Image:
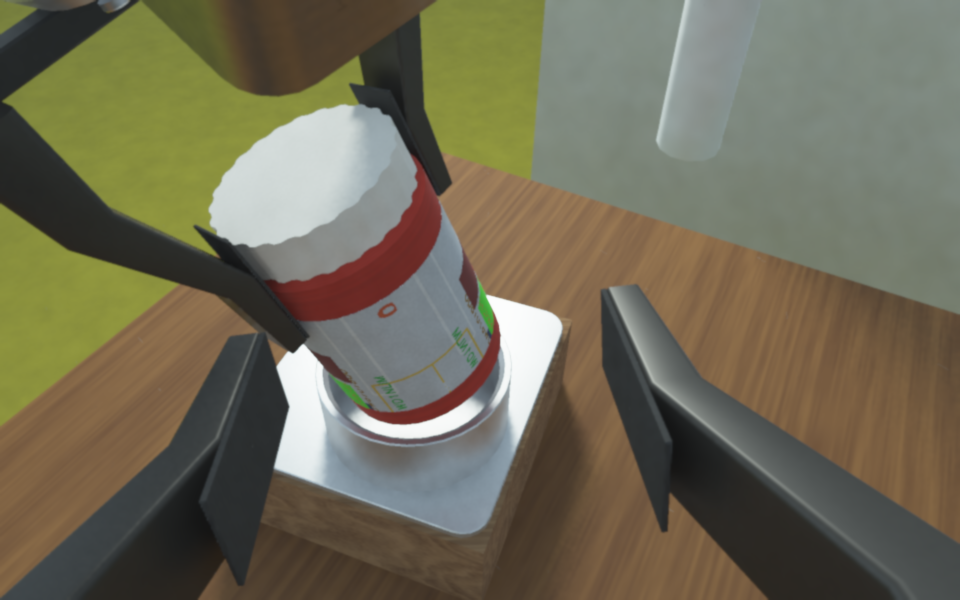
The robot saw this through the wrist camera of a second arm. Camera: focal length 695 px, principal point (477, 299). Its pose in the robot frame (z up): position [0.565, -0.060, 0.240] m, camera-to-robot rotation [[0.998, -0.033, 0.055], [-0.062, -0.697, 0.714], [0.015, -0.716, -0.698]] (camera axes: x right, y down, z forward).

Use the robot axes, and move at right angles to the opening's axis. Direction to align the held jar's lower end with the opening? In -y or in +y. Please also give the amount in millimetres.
+y, 4.5 mm
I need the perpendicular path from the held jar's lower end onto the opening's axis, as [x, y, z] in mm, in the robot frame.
[-3.7, 4.5, 0.0]
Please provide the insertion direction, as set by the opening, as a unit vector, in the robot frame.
[0.00, 0.00, -1.00]
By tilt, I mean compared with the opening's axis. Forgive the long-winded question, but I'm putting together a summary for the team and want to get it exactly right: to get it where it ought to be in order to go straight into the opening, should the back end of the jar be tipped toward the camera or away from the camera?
Away
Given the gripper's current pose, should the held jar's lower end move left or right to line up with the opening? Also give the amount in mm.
Left, 3.5 mm
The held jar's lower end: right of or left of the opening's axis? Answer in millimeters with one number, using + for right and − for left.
3.5
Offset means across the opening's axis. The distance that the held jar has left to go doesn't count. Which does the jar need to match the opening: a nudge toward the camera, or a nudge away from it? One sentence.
It needs a nudge away from the camera.
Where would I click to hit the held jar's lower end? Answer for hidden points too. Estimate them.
(424, 355)
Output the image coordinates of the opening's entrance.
(414, 362)
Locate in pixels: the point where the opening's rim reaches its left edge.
(327, 369)
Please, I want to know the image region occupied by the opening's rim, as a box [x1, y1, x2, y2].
[328, 302, 499, 434]
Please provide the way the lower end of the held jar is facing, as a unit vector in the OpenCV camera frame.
[0.32, 0.62, 0.71]
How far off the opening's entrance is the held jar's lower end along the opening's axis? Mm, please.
8.3 mm
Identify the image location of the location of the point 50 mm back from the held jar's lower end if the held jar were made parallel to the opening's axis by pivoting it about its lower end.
(417, 230)
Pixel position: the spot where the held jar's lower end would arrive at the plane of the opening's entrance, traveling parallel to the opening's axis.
(425, 373)
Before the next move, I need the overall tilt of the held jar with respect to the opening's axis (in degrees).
20°
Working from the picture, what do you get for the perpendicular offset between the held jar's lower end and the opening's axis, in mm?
5.8 mm
